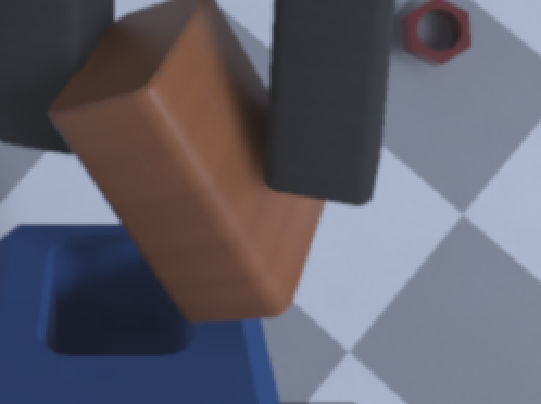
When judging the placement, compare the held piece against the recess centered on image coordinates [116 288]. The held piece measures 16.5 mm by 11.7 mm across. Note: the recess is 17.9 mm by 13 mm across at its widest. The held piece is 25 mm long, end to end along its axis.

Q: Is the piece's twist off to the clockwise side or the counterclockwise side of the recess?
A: clockwise
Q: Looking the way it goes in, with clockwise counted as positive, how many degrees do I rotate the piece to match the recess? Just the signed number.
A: -28
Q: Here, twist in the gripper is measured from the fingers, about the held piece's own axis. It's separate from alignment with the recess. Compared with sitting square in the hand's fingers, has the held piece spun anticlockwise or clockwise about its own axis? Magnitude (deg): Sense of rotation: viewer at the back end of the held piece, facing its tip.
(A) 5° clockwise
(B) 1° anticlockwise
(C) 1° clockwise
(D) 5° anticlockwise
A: A
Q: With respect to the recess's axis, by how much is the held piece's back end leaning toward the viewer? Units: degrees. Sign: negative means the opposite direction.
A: +5
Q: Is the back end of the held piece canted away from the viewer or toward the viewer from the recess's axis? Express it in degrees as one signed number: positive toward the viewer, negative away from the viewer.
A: +5
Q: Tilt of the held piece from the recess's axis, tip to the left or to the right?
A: Right
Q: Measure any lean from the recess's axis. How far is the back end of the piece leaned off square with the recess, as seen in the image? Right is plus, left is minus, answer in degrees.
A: -30°
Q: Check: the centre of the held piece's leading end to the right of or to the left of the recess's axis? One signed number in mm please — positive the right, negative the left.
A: +13.7
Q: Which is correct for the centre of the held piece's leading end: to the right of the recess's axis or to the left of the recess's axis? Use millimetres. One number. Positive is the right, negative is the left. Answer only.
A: +13.7
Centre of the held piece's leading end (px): [258, 255]
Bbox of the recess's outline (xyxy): [42, 238, 189, 350]
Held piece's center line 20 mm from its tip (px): [157, 91]
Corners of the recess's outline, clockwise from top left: [56, 238], [177, 238], [189, 350], [42, 350]
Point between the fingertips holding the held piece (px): [183, 149]
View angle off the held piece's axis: 55°
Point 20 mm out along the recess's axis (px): [116, 101]
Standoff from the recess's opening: 4.3 mm
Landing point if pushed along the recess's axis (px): [256, 293]
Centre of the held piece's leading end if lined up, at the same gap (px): [116, 250]
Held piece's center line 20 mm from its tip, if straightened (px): [268, 60]
